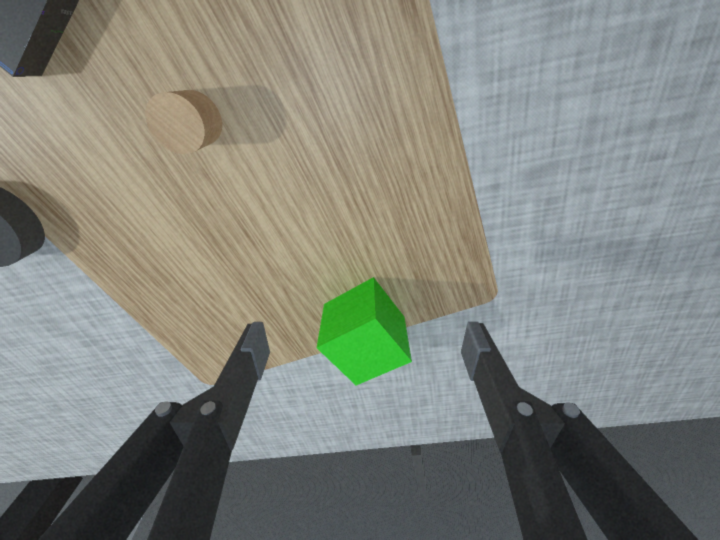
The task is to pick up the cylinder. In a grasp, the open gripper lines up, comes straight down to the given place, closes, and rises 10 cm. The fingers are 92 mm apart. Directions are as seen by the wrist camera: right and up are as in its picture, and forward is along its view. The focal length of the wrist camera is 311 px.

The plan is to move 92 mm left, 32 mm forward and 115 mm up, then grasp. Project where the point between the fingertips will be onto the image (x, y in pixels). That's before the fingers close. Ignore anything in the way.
(203, 123)

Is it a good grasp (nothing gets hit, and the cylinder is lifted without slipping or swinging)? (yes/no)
yes
